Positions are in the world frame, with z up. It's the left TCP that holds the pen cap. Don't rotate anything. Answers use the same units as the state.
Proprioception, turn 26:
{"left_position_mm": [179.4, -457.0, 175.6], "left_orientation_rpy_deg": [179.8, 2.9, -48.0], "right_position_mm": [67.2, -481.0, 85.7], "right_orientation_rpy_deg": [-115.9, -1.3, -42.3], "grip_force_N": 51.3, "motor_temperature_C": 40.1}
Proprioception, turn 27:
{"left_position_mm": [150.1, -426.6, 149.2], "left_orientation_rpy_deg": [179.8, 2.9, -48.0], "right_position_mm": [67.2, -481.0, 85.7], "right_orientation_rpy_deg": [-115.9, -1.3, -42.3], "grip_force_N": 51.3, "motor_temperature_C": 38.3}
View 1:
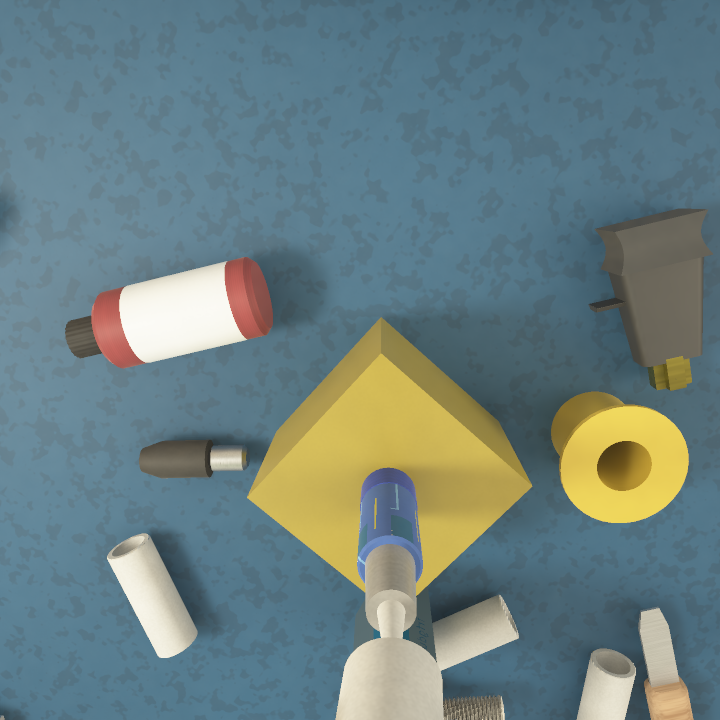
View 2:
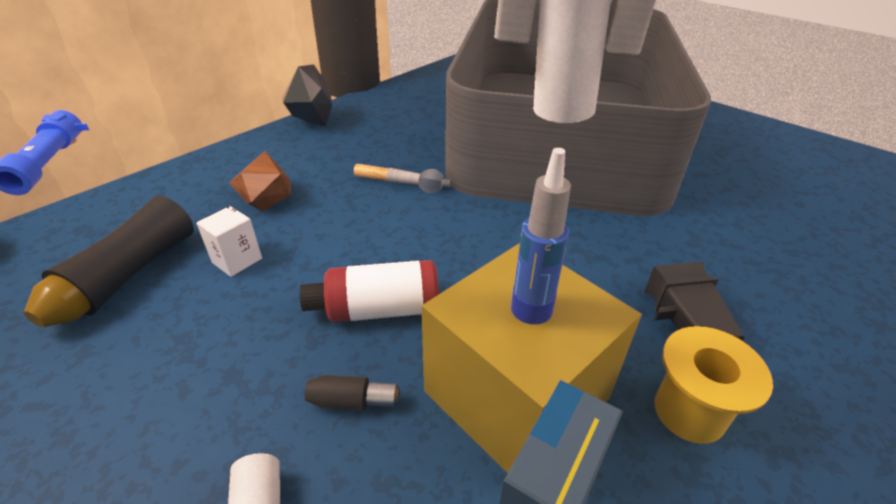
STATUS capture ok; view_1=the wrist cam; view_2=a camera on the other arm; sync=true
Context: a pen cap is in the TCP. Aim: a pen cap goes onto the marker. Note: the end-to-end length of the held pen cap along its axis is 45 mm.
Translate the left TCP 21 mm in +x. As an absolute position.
[171.1, -426.6, 149.2]
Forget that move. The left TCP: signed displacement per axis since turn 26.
[-29.3, 30.4, -26.4]
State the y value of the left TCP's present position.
-426.6
